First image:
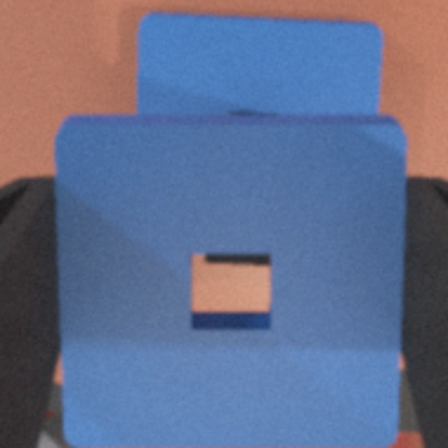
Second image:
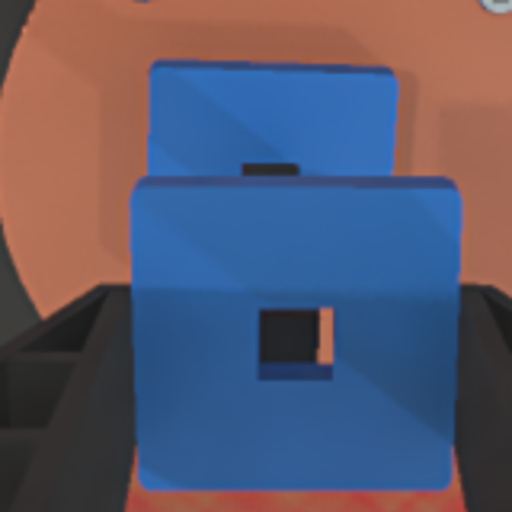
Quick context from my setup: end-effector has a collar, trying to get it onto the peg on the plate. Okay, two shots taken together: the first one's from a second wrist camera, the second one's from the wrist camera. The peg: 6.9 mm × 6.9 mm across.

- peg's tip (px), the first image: [239, 232]
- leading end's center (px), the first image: [230, 274]
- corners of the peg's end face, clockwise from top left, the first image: [206, 197], [274, 201], [271, 266], [204, 263]
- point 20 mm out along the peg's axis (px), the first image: [229, 287]
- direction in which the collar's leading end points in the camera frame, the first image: [0.00, -0.27, 0.96]
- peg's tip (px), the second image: [287, 345]
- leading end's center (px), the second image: [295, 328]
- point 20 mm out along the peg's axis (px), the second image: [297, 430]
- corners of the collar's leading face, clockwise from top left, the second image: [132, 174], [458, 175], [447, 472], [142, 472]
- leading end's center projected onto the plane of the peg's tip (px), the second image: [293, 315]
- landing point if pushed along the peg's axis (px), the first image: [232, 265]
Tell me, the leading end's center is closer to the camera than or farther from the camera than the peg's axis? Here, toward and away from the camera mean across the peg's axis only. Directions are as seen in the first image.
farther
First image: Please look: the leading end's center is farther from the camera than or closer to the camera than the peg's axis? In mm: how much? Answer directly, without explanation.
farther, 3.6 mm
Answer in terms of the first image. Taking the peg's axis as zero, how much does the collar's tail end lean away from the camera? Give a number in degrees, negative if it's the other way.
3
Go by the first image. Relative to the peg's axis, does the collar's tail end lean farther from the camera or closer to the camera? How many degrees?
farther, 3°
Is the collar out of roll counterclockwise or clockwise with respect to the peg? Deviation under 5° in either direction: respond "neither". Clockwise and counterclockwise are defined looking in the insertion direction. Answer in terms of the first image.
neither
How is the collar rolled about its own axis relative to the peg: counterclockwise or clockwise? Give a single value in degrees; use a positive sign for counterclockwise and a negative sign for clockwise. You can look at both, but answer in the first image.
2
